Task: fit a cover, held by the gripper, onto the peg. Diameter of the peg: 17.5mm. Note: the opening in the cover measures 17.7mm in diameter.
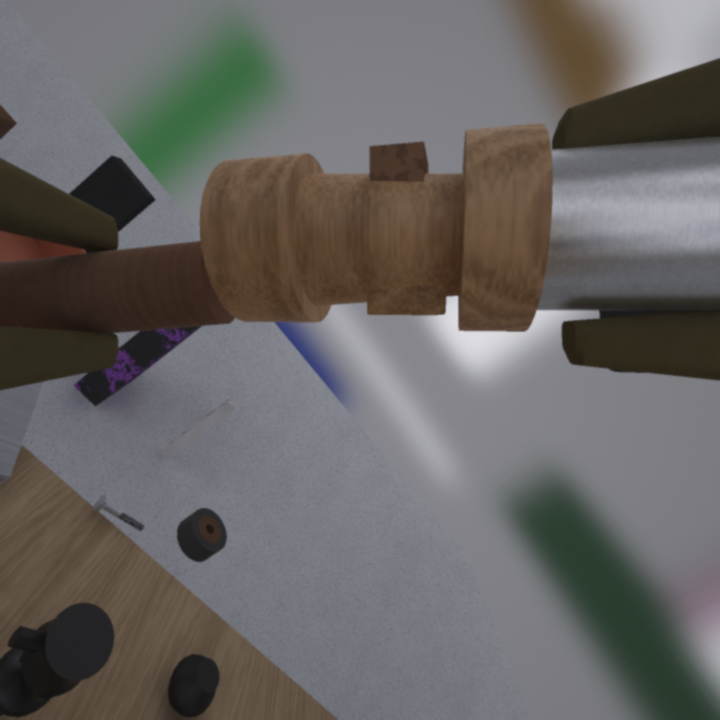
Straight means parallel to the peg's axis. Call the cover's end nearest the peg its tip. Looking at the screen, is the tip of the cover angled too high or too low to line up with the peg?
Too high
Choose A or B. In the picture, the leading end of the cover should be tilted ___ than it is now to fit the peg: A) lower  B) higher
A
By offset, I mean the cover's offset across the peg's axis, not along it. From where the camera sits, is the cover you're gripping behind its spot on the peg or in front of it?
In front
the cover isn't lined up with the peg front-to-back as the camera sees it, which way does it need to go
back, away from the camera
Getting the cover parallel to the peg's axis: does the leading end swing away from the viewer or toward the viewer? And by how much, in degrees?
Toward, 6 degrees
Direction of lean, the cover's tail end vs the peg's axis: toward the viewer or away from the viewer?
Toward
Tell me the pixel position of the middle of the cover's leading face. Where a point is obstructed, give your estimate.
[244, 245]
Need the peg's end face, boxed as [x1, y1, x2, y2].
[200, 239, 239, 323]
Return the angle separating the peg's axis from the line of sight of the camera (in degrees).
65 degrees
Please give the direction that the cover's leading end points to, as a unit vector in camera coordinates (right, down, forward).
[-0.98, -0.03, 0.21]
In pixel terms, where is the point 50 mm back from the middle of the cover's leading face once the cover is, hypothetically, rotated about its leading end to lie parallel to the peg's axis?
[515, 216]
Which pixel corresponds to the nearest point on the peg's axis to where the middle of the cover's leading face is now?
[259, 278]
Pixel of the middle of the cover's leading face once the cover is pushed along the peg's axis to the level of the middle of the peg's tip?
[204, 249]
